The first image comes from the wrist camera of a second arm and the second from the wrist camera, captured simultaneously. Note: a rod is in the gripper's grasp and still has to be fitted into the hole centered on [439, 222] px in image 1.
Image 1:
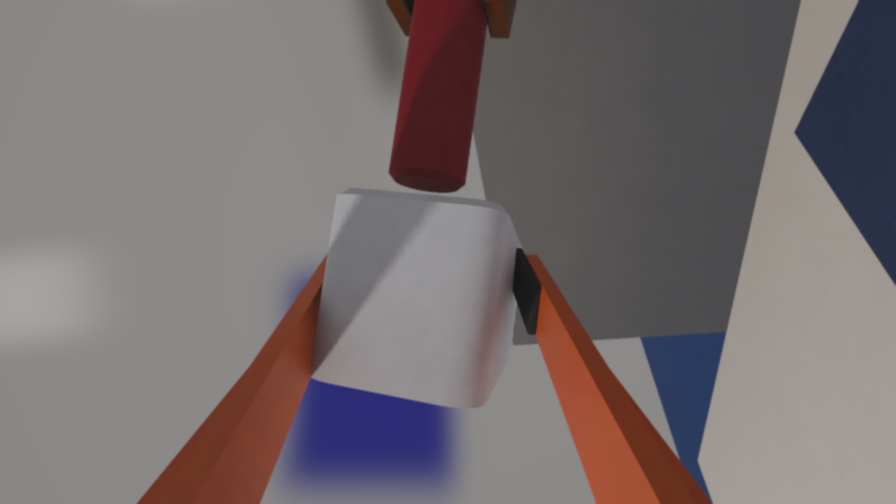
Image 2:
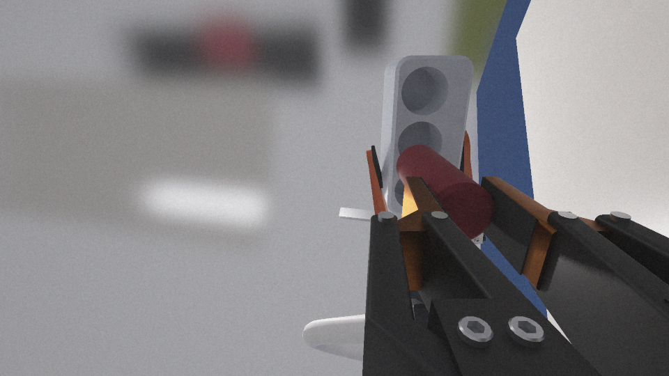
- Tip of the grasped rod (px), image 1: (426, 184)
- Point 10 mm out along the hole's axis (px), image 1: (443, 193)
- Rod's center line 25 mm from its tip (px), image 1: (437, 109)
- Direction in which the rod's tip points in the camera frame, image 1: [-0.14, 0.99, -0.07]
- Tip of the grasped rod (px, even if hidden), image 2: (416, 164)
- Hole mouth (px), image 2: (420, 143)
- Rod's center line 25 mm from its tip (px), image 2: (428, 177)
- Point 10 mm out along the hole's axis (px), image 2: (424, 147)
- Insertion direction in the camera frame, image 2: [0.01, -0.34, 0.94]
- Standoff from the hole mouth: 10.2 mm
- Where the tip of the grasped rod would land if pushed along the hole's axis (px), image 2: (412, 160)
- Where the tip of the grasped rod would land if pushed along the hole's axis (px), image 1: (421, 216)
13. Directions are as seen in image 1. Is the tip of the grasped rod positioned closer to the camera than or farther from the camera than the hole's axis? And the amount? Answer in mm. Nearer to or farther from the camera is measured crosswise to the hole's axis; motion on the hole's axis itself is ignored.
9.0 mm closer
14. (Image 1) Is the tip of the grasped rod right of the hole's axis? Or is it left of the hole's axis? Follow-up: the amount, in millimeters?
6.0 mm left
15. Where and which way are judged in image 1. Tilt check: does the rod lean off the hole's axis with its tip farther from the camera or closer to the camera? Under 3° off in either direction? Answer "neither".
neither
